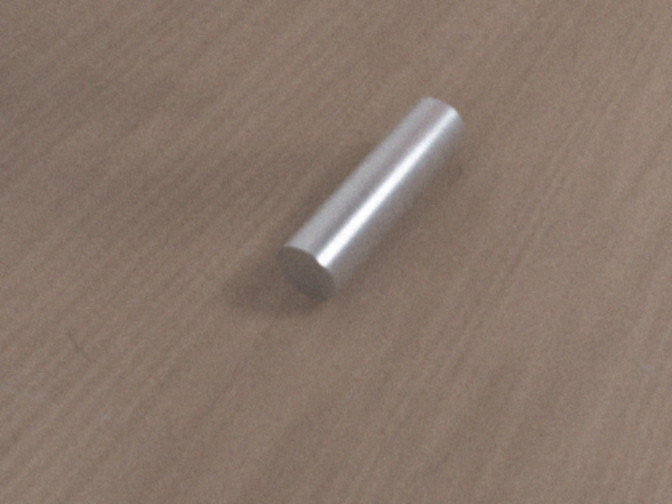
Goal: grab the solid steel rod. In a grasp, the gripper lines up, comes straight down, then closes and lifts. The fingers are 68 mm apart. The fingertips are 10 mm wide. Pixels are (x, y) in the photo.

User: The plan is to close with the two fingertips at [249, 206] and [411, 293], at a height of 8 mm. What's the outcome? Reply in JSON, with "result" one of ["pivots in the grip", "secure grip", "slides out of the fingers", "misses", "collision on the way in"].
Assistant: {"result": "secure grip"}
